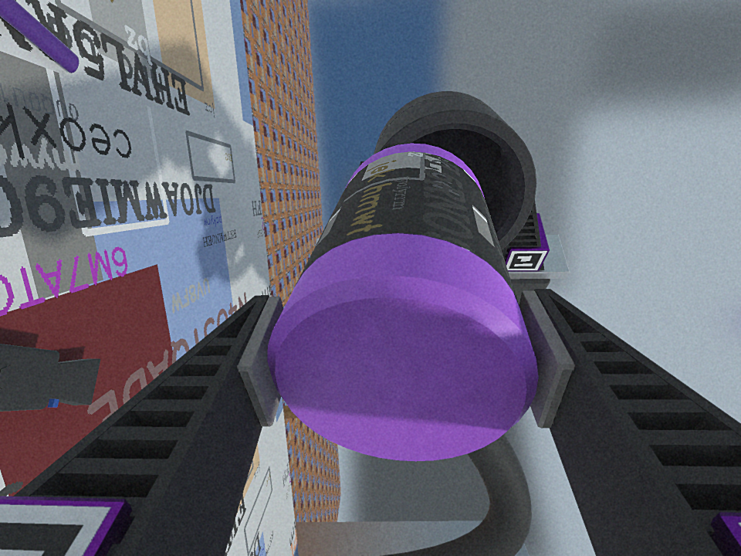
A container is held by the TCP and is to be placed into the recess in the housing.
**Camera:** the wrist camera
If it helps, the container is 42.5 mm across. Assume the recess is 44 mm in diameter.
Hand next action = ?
Tilt the container's tail end 3 deg to the right, pivoting on its leading end. Shift the container 11.7 mm to the right and 2.6 mm further from the camera. Then guide it straight in.

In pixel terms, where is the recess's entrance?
(448, 200)

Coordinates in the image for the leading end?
(411, 213)

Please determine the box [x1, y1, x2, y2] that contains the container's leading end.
[349, 149, 476, 265]

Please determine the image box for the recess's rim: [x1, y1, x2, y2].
[381, 130, 518, 257]

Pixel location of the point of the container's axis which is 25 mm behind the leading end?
(407, 255)

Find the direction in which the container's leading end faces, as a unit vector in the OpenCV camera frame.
[0.13, -0.57, 0.81]

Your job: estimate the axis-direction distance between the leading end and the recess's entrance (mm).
10.8

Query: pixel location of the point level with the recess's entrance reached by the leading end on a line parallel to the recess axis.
(411, 199)

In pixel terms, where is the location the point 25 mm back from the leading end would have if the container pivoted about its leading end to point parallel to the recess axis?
(412, 255)
